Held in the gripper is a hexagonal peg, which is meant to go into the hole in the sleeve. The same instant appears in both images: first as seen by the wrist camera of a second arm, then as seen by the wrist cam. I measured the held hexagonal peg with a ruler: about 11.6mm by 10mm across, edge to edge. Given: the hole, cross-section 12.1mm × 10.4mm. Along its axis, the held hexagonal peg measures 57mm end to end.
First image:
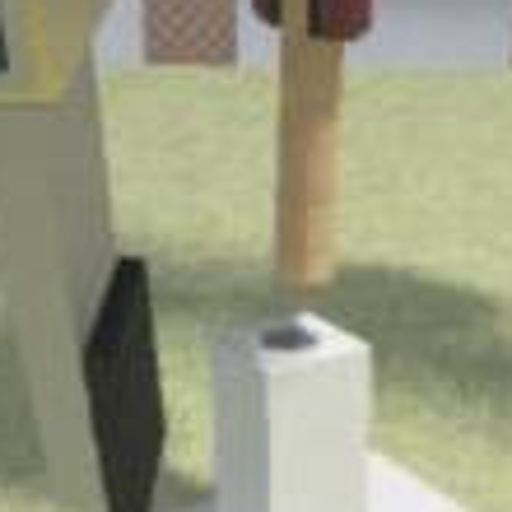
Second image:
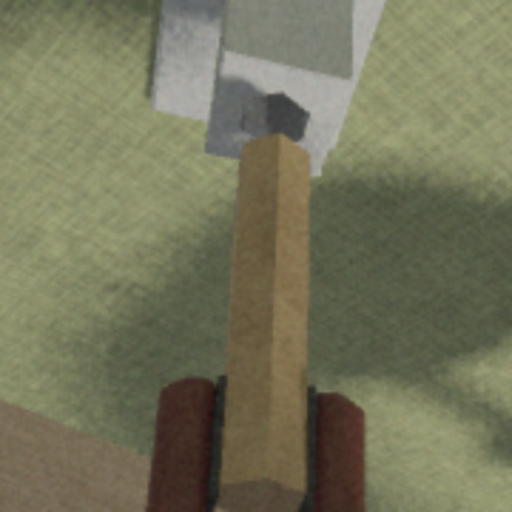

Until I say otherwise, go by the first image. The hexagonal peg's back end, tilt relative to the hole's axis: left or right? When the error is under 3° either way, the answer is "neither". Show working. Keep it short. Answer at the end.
Tip at [302, 275]
30 mm back along its center line: [309, 105]
If it were straight, that would be at [302, 105]
The difference has a component of 7.2 px right
At about 5.97 px/mm, that's 7.2 / 5.97 = 1.2 mm
Its back end leans asin(1.2 / 30) = 2° that way, so its tip points left
So: neither
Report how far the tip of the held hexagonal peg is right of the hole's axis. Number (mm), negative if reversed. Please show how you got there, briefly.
Tip at [302, 275], hole at [290, 339]
Gap along the axis ≈ 11.8 mm
Pushed straight in, it lands at [302, 337]
Its miss has a component of 12.6 px right
Scale that way ≈ 5.53 px/mm
Offset = 12.6 / 5.53 = 2.3 mm
So: 2.3
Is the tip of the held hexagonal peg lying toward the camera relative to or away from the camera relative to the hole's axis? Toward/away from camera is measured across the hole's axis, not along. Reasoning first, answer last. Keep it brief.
The first image: tip at [302, 275], hole at [290, 339]
The second image: tip at [273, 161], hole at [274, 120]
Let g be the gap along the axis, d the offset away from the first image's camera, and s the offset to the right in the first image
s ≈ 2.3 mm
In the first image it looks 11.5 mm out along the axis: 0.93 g + 0.37 d = 11.5
In the second image it looks 0.4 mm across the axis (right is positive): -0.76 d + 0.65 s = 0.4
Solving: g = 11.8 mm, d = 1.4 mm
So: away
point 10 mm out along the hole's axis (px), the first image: [289, 287]
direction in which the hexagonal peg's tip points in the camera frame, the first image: [-0.08, 0.90, 0.42]
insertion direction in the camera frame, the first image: [-0.04, 0.90, 0.42]
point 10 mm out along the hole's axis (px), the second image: [270, 165]
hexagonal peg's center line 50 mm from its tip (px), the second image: [261, 447]
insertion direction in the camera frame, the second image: [0.01, -0.86, 0.52]
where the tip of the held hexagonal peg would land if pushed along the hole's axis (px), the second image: [278, 107]
